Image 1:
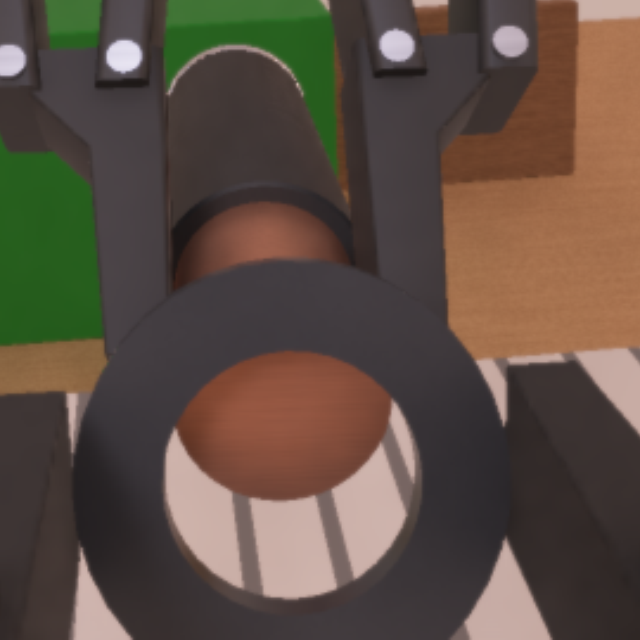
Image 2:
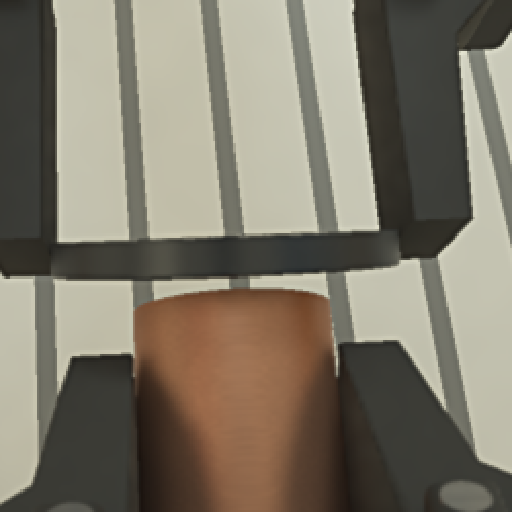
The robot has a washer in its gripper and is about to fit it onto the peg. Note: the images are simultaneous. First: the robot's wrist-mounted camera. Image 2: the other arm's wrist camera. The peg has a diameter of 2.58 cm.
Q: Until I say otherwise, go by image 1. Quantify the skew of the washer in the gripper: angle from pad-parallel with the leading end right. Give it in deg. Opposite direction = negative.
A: 0
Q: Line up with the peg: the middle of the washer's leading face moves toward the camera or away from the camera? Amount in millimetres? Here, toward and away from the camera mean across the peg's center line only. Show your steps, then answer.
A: Image 1: leading end at [289, 470], peg at [282, 401]
Image 2: leading end at [225, 270], peg at [231, 309]
Let g be the gap along the axis, d the offset away from image 1's camera, and s the offset to the right in image 1
s ≈ -0.5 mm
In image 1 it looks 7.5 mm out along the axis: 0.47 g + 0.88 d = 7.5
In image 2 it looks 5.3 mm out along the axis: 0.98 g - 0.19 d + 0.03 s = 5.3
Solving: g = 6.4 mm, d = 5.1 mm
Answer: 5.1 mm toward
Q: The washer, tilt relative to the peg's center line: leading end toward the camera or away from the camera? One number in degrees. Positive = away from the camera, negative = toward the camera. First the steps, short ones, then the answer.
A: Leading end at [289, 470]
10 mm back along its center line: [296, 496]
If it were straight, that would be at [297, 521]
The difference has a component of 22.6 px toward the camera
At about 8.62 px/mm, that's 22.6 / 8.62 = 2.6 mm
Its tail end leans asin(2.6 / 10) = 15° that way, so its leading end points away from the camera
Answer: 15
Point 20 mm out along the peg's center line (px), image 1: [298, 496]
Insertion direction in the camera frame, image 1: [-0.04, -0.21, 0.98]
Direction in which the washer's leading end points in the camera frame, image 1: [-0.02, 0.05, 1.00]
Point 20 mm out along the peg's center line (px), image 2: [221, 165]
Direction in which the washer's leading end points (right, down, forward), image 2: [0.04, 0.99, -0.12]
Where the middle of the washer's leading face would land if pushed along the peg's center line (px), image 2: [228, 316]
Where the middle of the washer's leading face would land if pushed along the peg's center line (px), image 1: [285, 441]
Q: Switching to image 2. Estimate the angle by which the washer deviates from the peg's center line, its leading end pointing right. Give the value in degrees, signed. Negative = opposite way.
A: -1
